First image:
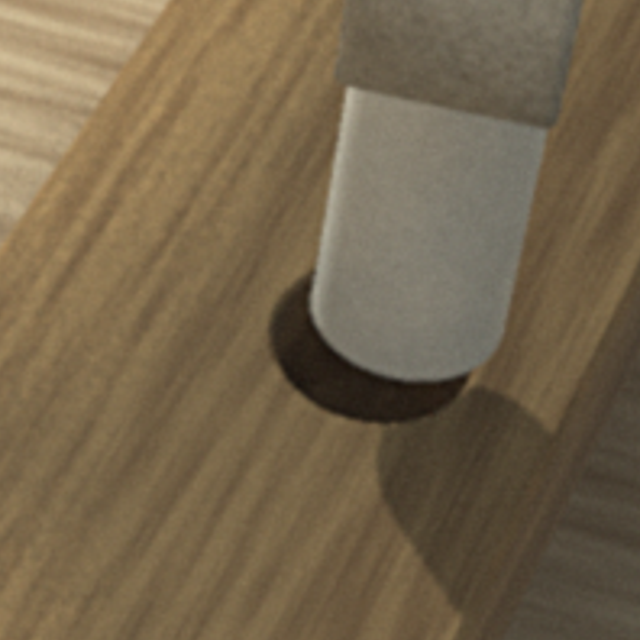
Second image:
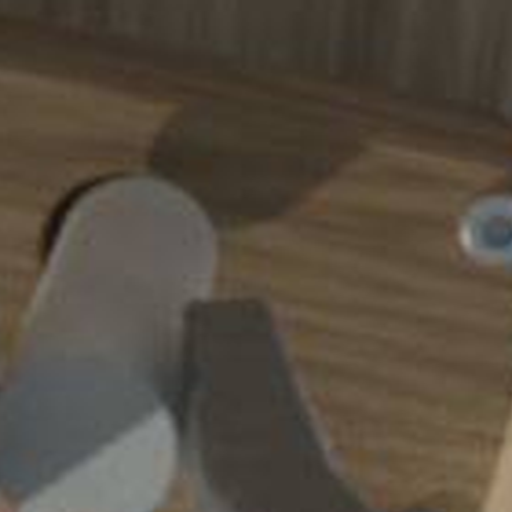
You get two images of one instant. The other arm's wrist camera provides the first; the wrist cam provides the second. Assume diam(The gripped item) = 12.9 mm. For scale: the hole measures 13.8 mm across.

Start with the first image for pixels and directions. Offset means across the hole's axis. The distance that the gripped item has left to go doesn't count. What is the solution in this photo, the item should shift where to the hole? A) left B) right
A

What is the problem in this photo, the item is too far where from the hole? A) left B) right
B

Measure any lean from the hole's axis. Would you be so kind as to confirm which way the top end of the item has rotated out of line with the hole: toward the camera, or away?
Away

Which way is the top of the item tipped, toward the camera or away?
away

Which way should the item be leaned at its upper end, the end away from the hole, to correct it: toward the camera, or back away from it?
Toward the camera

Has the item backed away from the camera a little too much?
No
